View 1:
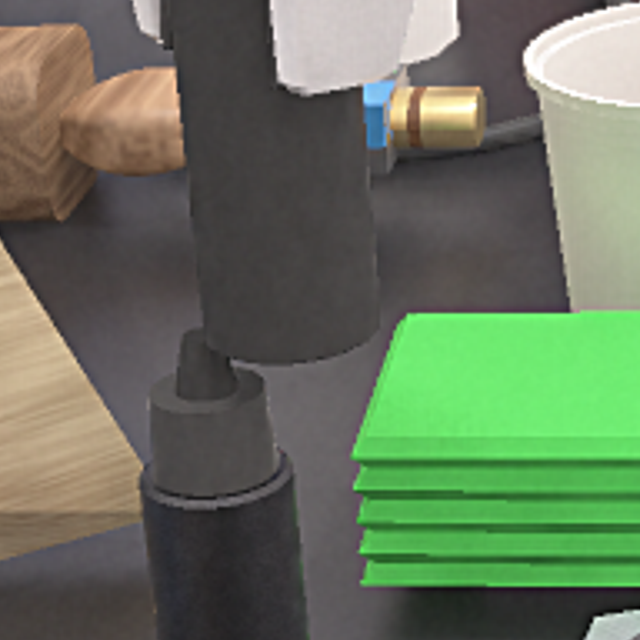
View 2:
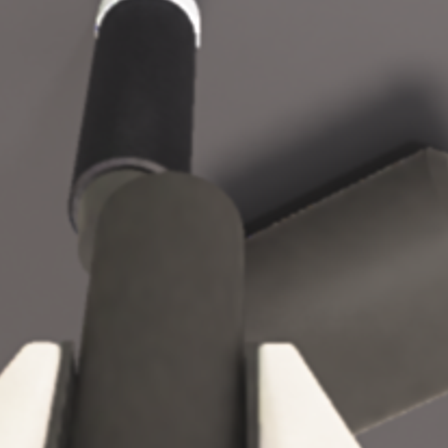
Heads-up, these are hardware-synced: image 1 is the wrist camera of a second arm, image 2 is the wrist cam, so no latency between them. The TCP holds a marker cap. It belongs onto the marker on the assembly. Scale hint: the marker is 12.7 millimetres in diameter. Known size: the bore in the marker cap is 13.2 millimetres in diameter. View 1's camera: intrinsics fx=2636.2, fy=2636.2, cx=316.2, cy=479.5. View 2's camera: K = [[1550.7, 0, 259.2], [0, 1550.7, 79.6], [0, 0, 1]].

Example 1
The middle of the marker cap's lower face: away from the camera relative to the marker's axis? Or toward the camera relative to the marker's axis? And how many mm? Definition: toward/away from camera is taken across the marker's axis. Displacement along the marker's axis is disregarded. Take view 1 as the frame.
toward, 1 mm
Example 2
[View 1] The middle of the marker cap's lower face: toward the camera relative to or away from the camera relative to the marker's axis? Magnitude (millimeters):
toward, 1 mm
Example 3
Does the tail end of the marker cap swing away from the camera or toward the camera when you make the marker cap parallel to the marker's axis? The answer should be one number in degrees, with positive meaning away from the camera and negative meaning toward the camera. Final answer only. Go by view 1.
0
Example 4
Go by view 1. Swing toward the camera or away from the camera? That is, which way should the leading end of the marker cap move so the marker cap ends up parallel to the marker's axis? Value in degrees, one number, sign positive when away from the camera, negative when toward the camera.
0
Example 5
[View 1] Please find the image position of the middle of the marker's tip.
(200, 335)
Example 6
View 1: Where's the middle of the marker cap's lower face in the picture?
(292, 330)
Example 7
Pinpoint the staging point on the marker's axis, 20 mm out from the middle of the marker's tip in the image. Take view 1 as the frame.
(179, 137)
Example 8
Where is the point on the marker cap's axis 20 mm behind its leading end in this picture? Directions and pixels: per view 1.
(274, 131)
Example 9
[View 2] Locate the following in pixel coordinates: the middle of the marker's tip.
(121, 279)
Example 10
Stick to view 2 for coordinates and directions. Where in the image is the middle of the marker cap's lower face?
(169, 232)
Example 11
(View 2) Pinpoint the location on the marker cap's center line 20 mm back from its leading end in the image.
(163, 339)
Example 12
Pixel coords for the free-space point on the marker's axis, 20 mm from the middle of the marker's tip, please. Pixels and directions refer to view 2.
(110, 389)
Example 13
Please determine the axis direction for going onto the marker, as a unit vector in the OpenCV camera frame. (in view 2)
[-0.02, -0.48, 0.88]
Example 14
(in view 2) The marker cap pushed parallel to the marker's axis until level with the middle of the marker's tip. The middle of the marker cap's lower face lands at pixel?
(169, 231)
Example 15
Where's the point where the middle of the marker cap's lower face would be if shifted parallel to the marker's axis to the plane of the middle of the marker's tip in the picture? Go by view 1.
(292, 331)
